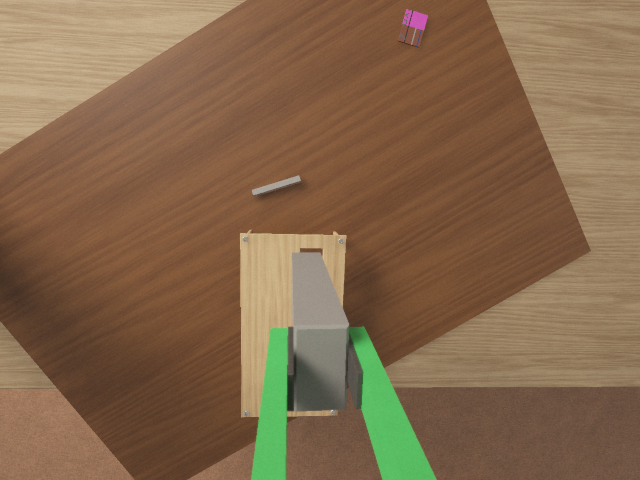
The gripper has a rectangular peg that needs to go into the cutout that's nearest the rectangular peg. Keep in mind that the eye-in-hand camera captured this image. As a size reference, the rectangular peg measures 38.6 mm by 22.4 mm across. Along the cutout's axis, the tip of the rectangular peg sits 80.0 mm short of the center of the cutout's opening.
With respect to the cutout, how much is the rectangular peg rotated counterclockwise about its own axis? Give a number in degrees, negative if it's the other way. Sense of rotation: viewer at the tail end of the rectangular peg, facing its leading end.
1

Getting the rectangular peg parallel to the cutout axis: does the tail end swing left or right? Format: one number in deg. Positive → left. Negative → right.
0

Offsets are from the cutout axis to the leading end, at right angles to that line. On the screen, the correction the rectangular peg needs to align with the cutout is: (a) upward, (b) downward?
(b) downward

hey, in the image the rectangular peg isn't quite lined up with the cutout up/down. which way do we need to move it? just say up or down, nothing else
down

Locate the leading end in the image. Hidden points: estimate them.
[306, 275]

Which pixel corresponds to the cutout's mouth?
[311, 267]

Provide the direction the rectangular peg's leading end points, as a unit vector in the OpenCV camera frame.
[-0.06, -0.18, 0.98]

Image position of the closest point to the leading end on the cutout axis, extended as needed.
[317, 292]

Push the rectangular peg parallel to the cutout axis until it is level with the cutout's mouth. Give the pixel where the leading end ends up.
[302, 254]
